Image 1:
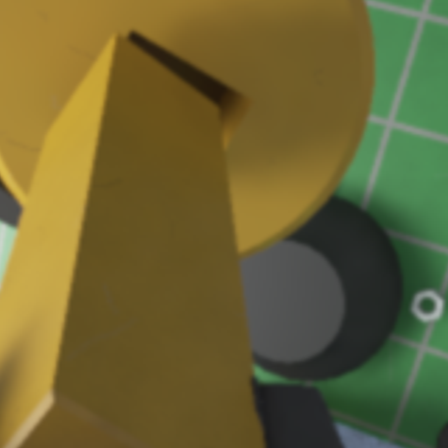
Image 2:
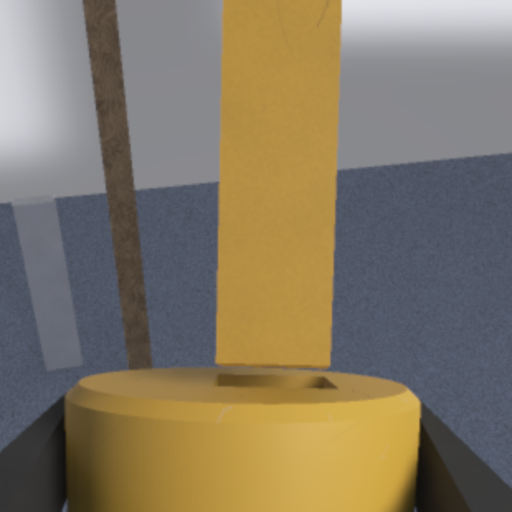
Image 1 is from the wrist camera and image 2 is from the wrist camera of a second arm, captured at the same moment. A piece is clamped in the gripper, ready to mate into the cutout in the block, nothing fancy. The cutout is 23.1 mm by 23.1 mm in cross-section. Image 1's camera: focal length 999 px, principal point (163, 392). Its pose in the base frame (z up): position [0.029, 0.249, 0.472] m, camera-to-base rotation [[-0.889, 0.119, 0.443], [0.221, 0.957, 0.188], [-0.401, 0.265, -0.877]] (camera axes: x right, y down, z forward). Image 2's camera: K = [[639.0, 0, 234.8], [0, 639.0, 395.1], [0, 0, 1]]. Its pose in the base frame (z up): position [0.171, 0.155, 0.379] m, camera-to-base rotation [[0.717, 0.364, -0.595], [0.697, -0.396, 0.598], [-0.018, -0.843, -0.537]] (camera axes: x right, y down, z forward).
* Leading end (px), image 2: (276, 366)
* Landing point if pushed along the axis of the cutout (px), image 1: (133, 113)

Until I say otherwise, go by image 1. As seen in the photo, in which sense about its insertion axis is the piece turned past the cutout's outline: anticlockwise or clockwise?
clockwise
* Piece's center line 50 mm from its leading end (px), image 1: (119, 248)
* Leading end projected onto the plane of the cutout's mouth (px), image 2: (275, 383)

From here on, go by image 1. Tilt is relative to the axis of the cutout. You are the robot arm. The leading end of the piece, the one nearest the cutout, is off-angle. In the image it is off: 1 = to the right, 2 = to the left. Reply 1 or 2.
2
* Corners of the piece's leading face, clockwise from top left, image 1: (117, 35), (213, 106), (145, 196), (52, 131)
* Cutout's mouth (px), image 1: (159, 126)
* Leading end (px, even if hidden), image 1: (132, 119)
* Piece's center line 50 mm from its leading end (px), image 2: (283, 97)
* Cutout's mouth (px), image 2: (273, 380)
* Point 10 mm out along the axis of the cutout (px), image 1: (156, 144)

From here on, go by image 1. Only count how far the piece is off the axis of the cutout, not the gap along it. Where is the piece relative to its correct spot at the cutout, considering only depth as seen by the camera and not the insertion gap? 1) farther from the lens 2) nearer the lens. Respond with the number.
2

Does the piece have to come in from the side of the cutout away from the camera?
No

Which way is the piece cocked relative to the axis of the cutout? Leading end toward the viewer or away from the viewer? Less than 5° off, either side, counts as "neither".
neither

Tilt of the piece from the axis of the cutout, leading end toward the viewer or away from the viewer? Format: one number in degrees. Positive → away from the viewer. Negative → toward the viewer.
-1.0

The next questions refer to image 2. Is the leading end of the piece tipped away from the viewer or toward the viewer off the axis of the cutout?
Toward

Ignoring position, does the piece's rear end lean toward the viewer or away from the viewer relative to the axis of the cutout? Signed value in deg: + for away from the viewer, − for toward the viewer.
3.1
